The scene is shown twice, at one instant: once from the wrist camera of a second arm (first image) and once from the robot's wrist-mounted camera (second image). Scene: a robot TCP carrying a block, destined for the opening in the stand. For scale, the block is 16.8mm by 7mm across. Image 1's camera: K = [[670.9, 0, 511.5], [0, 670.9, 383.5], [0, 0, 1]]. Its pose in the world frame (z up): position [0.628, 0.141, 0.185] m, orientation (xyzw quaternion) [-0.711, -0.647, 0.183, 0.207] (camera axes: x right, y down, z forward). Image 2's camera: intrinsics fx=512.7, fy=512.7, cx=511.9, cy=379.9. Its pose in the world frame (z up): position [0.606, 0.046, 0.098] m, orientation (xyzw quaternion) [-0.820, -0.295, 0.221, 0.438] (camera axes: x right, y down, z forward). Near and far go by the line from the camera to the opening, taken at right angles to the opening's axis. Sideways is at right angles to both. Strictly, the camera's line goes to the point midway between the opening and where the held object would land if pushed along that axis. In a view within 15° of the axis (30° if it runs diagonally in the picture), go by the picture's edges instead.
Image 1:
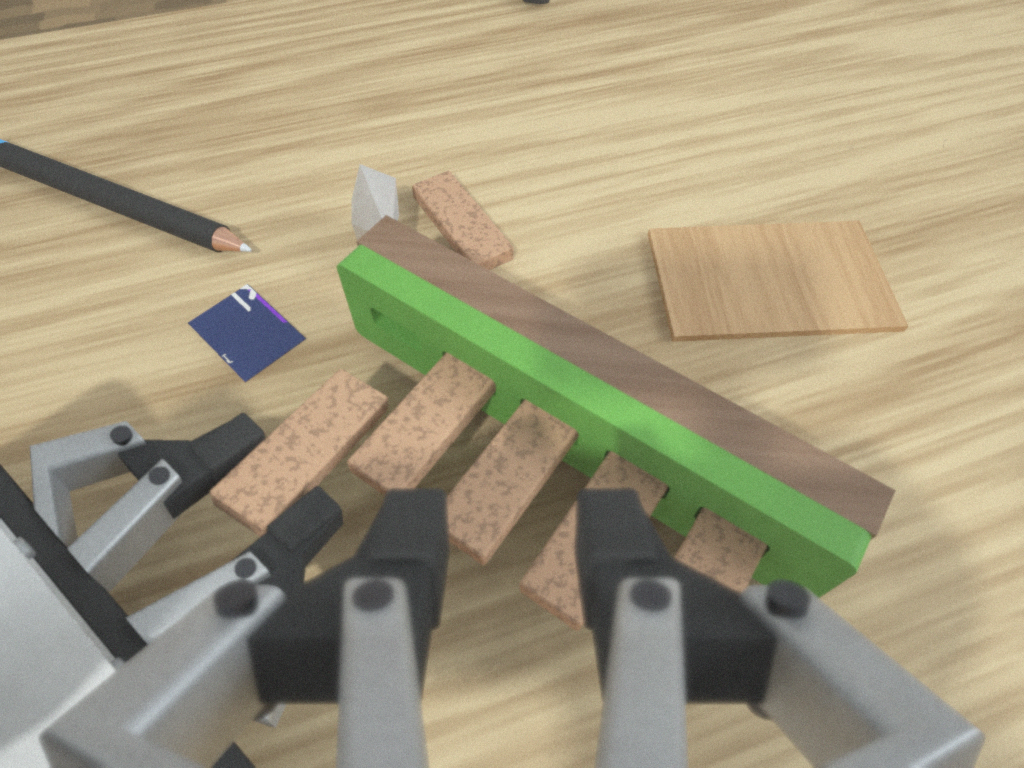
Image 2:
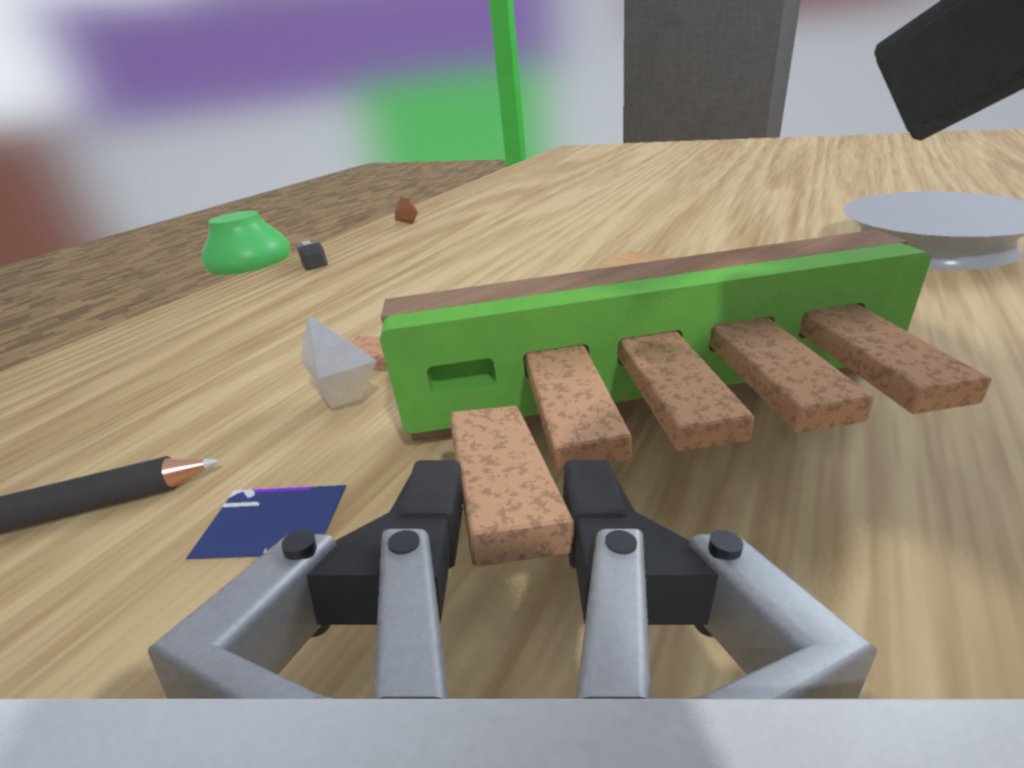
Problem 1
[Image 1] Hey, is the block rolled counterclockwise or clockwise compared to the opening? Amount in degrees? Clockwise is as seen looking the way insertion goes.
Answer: 6° clockwise
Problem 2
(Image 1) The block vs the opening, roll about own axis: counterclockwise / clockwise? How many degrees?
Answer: 6° clockwise
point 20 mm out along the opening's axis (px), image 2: (464, 417)
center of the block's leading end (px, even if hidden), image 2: (485, 421)
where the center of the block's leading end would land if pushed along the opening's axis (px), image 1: (409, 341)
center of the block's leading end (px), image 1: (364, 388)
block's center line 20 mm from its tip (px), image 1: (316, 436)
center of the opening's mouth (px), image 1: (396, 329)
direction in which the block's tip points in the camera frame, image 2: [-0.18, -0.34, 0.93]
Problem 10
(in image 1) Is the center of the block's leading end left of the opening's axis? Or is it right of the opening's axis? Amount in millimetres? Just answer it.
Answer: 5.2 mm right
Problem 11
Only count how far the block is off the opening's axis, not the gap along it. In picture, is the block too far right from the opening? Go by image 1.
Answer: Yes
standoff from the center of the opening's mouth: 19.8 mm
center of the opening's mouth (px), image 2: (462, 376)
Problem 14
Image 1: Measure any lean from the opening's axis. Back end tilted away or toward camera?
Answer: toward
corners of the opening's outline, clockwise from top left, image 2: (425, 367), (493, 357), (497, 384), (431, 394)
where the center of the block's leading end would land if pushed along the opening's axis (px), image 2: (480, 380)
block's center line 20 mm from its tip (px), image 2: (497, 459)
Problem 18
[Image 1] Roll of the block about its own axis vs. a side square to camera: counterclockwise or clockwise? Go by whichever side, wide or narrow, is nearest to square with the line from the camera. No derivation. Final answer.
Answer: counterclockwise
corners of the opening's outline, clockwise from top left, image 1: (369, 305), (419, 335), (422, 353), (374, 324)
